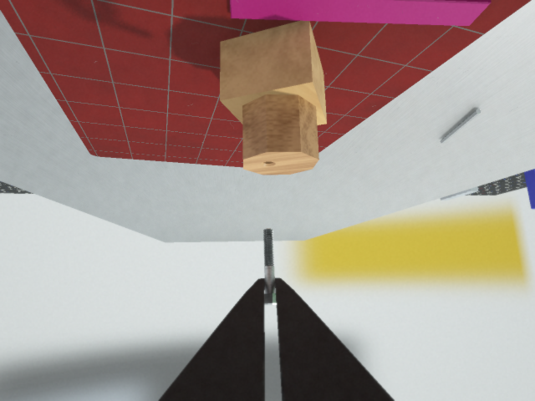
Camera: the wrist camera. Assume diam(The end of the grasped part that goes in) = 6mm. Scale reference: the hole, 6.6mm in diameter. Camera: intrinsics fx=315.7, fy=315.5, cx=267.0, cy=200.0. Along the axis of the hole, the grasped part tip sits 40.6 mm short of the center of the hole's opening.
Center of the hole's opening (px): (268, 164)
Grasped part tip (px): (268, 229)
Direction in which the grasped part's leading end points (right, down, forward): [-0.03, -0.93, 0.36]
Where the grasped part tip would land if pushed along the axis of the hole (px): (266, 164)
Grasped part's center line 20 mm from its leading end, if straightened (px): (269, 264)
